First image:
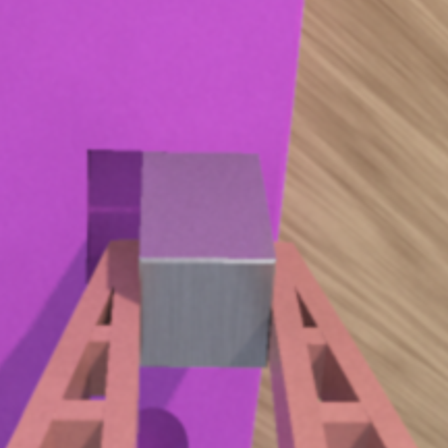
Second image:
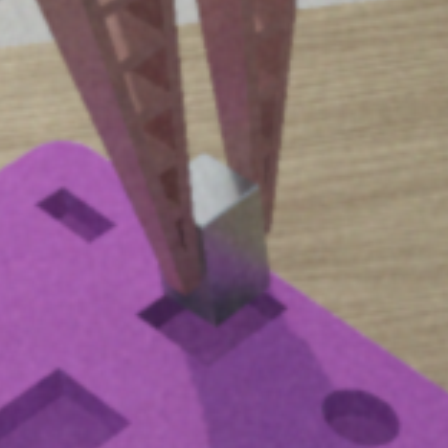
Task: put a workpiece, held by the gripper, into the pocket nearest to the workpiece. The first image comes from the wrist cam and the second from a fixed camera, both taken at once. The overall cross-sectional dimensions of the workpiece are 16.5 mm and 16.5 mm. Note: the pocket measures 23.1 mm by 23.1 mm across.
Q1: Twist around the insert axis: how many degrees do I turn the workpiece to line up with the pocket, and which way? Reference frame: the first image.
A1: 2°, clockwise
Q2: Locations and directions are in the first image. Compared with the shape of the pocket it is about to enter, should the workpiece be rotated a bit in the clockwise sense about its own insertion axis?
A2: Yes
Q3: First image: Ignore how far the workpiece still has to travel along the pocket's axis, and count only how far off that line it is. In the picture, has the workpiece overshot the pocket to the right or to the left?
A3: It has overshot to the right.
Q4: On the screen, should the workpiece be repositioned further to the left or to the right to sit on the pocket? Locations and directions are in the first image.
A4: It should be repositioned further to the left.
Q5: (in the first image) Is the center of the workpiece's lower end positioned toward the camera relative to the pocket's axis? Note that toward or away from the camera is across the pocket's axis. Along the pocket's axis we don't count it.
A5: yes
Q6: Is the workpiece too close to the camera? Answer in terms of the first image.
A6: Yes.
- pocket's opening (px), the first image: (164, 221)
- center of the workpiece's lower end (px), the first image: (199, 201)
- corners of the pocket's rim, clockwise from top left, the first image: (87, 149), (249, 155), (236, 289), (86, 283)
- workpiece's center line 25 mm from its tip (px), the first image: (204, 296)
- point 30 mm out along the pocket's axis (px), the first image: (164, 341)
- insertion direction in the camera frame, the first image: [0.04, -0.62, 0.79]
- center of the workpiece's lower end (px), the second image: (217, 290)
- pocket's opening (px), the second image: (212, 311)
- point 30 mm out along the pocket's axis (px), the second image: (196, 208)
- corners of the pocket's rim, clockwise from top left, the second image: (134, 314), (216, 257), (289, 308), (207, 367)
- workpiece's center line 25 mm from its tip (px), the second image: (205, 204)
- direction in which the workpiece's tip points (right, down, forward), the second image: [0.02, 0.76, 0.65]
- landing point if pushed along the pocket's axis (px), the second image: (217, 290)
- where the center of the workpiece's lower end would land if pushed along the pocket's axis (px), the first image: (199, 201)
